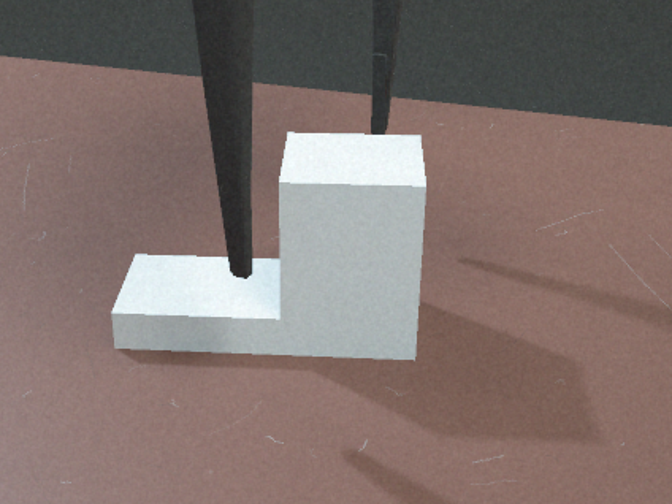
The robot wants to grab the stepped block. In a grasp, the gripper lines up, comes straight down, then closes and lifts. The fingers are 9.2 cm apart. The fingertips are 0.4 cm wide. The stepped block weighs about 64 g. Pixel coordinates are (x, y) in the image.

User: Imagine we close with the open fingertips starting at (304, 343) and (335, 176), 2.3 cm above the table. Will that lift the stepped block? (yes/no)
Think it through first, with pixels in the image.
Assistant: Way in: clear.
The fingers overlap it by 2.8 cm from their tips.
Width at the pads: 3.1 cm
Once gripped, the pads press on it head-on.
Weight: about 64 g
Center of mass: (317, 257), 0.1 cm horizontally from the middle of where it's gripped
The pads can hold that.
Answer: yes
